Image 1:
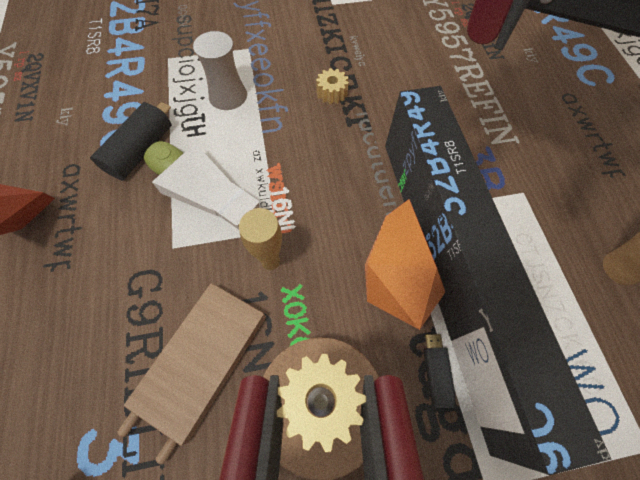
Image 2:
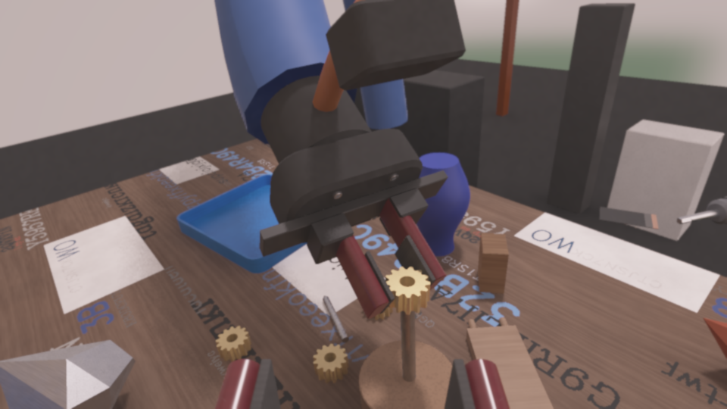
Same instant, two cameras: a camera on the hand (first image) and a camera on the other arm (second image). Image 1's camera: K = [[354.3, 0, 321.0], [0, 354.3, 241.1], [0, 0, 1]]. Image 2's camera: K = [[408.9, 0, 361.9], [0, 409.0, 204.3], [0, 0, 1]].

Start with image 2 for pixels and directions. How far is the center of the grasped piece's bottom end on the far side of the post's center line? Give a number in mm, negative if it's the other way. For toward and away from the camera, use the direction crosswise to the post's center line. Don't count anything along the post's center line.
0.1

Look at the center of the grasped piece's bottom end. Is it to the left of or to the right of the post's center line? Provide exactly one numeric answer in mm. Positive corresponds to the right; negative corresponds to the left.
-0.1

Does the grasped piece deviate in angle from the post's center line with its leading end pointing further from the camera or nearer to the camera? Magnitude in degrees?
2° further
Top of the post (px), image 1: (320, 401)
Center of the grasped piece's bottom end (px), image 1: (320, 402)
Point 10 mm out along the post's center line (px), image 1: (321, 402)
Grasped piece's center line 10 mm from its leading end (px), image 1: (320, 400)
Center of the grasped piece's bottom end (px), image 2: (406, 298)
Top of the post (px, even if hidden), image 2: (407, 300)
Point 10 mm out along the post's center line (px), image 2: (406, 285)
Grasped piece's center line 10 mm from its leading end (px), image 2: (407, 283)
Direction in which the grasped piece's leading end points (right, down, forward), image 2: [0.04, 0.85, 0.52]
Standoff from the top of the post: 1.6 mm
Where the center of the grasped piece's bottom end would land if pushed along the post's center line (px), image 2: (407, 300)
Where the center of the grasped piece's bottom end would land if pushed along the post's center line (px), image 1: (320, 402)
